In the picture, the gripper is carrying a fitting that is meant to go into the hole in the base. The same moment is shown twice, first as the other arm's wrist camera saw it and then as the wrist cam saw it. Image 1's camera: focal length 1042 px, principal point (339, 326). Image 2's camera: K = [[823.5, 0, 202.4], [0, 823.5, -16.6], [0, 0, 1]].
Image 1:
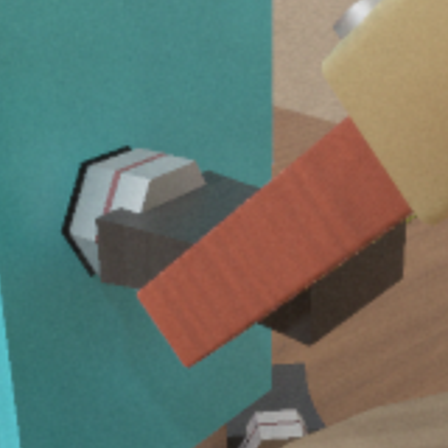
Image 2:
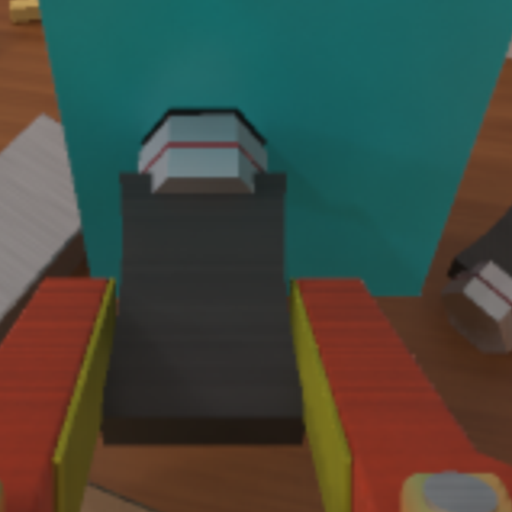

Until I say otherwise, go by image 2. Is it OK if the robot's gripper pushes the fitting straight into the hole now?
Yes. It's lined up and straight, so guide it straight in.
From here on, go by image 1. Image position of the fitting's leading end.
(115, 212)
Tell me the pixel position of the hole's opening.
(109, 211)
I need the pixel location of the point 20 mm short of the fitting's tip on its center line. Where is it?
(240, 245)
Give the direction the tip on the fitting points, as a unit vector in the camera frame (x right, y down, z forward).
[-0.86, -0.25, 0.44]
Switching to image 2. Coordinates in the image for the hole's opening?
(203, 142)
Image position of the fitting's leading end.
(203, 147)
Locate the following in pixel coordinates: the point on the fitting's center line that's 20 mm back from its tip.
(203, 282)
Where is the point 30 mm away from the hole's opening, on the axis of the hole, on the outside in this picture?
(203, 358)
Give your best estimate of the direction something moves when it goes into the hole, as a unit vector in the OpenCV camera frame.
[0.00, -0.68, 0.74]
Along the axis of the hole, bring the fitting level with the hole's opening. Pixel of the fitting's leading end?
(203, 142)
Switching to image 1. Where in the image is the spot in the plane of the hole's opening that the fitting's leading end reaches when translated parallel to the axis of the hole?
(109, 210)
